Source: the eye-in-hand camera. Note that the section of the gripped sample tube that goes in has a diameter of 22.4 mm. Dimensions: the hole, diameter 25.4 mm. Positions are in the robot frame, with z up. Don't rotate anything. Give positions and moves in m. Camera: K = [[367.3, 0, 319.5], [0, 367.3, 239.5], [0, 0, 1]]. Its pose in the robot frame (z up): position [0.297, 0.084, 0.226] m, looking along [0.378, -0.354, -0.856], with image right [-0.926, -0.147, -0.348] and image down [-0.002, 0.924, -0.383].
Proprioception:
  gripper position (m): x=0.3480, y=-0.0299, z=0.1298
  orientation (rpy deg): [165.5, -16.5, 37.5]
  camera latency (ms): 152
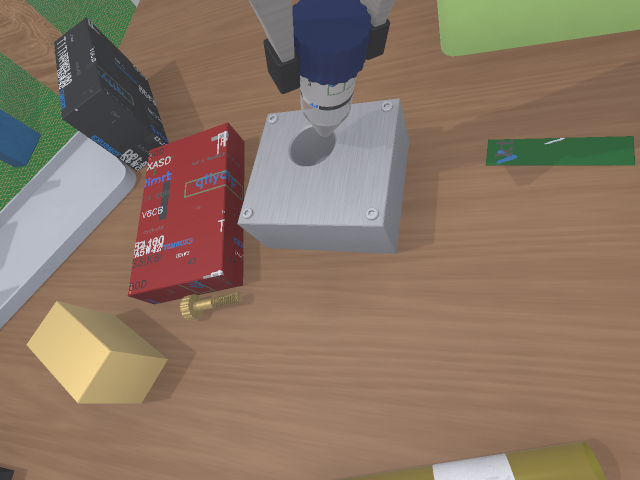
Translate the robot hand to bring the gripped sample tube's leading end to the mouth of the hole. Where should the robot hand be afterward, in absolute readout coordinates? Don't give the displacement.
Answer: x=0.3580, y=-0.0294, z=0.1221
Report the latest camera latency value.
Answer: 152 ms
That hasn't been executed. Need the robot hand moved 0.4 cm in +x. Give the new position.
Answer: x=0.3520, y=-0.0299, z=0.1298
